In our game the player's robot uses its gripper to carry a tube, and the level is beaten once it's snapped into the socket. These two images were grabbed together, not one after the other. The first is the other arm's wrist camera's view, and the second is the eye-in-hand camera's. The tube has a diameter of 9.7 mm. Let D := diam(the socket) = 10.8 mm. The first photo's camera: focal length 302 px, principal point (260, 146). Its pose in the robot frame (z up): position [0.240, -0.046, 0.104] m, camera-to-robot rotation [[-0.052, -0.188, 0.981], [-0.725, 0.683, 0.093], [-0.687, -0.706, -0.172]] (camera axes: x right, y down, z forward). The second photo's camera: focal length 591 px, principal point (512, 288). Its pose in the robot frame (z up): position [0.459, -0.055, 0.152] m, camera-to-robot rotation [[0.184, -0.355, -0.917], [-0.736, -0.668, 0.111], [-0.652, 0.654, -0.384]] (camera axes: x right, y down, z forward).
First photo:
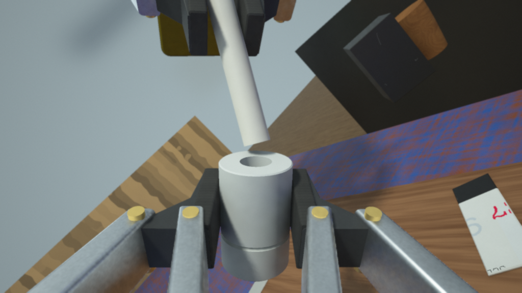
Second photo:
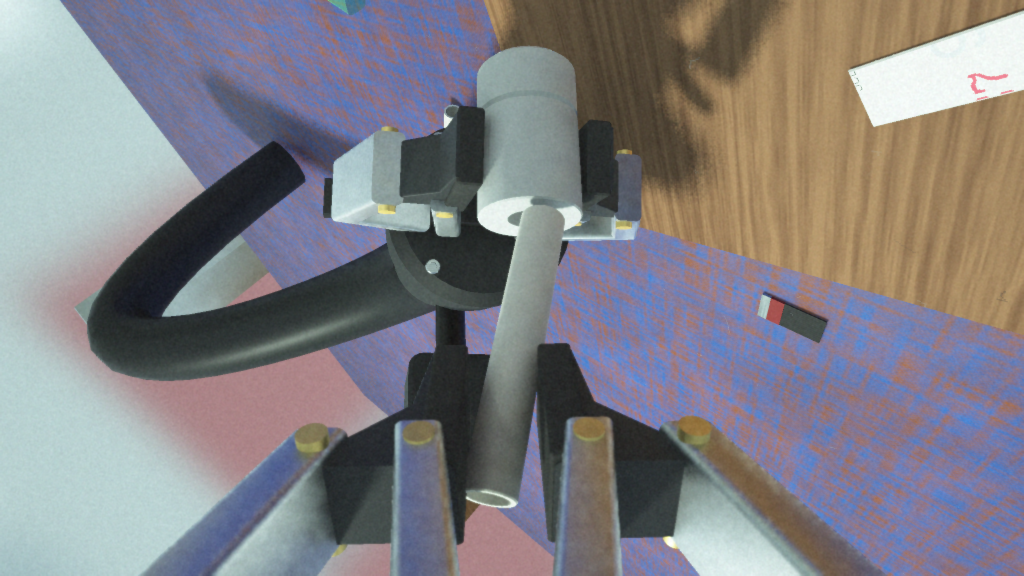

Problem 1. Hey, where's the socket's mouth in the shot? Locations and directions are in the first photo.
(255, 161)
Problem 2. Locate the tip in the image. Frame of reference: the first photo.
(257, 143)
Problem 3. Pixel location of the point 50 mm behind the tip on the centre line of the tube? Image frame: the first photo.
(221, 7)
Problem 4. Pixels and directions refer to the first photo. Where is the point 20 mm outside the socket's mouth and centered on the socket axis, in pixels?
(256, 101)
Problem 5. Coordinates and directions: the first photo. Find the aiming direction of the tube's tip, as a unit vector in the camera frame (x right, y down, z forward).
[0.25, 0.97, 0.02]
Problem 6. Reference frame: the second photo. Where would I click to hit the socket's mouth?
(530, 219)
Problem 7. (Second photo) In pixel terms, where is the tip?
(543, 219)
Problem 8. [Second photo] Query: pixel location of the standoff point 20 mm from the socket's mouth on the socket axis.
(532, 301)
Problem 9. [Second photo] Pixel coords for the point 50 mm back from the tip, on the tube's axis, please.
(500, 437)
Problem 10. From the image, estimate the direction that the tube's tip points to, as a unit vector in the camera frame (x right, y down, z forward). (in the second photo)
[0.18, -0.82, 0.54]
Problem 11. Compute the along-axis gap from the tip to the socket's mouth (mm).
4 mm
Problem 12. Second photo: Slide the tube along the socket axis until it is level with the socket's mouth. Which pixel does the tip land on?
(542, 203)
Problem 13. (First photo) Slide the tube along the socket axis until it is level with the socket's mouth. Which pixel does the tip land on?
(257, 152)
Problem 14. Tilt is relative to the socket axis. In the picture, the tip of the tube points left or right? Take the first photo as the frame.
right
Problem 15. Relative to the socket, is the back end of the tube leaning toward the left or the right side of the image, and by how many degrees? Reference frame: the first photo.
Toward the left side, 15 degrees
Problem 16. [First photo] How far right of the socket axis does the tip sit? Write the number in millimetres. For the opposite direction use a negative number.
0
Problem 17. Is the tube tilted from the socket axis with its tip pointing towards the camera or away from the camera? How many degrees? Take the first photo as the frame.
Towards, 16°
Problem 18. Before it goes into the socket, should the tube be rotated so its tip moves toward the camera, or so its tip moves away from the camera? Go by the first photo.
It should be rotated so its tip moves away from the camera.
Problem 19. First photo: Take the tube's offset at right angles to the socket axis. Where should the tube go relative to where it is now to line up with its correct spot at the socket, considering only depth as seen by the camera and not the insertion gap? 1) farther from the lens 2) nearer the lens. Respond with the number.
2
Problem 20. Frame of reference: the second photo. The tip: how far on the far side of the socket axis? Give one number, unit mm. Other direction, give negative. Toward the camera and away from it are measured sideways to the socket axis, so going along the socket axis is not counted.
-9
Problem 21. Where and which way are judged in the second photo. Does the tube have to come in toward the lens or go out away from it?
out
